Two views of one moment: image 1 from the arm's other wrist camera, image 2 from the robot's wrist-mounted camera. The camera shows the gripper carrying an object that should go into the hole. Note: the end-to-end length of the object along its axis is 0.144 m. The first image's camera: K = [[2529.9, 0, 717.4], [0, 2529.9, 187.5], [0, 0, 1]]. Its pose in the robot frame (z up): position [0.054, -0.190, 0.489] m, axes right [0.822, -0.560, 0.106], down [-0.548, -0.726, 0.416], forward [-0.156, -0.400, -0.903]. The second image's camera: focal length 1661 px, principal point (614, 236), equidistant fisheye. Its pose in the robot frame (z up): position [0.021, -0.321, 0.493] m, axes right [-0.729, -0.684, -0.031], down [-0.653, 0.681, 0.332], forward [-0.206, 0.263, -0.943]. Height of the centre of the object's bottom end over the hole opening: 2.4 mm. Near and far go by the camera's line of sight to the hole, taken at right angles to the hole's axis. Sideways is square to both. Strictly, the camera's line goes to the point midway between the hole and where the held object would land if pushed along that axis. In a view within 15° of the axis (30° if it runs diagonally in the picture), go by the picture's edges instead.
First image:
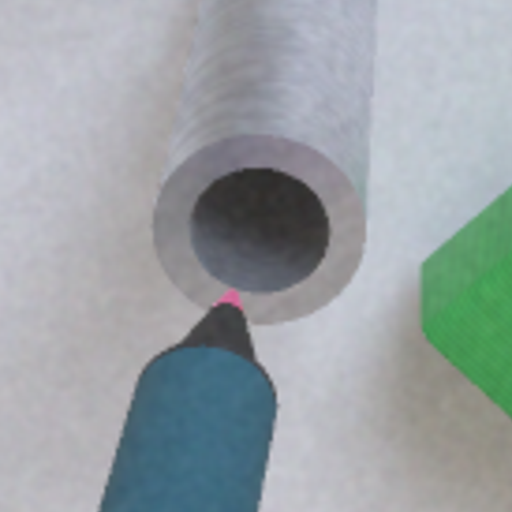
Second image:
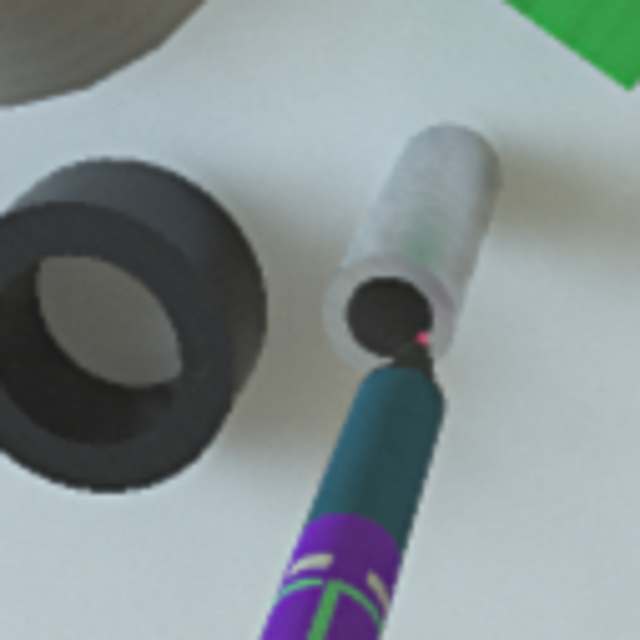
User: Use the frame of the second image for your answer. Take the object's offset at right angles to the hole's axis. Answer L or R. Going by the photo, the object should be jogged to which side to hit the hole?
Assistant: L

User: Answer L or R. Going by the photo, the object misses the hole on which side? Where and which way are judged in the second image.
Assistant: R

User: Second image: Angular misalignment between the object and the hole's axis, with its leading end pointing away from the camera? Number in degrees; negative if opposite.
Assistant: -2

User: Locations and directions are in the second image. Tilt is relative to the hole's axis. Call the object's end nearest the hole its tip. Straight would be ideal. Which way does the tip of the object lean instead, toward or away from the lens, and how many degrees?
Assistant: Toward the lens, 2°
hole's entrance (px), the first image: (259, 231)
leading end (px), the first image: (232, 295)
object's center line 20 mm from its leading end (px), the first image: (199, 428)
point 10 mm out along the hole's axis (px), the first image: (251, 293)
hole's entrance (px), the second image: (389, 317)
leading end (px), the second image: (424, 336)
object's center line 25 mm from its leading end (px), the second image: (387, 443)
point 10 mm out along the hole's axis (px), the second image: (374, 352)
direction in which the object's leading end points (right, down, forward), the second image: [0.04, -0.37, 0.93]
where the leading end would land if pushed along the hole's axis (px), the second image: (426, 328)
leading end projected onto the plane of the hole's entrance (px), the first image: (234, 280)

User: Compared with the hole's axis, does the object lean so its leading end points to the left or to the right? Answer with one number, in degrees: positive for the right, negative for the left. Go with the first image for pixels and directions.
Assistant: +2

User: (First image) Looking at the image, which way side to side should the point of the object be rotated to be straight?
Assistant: Left
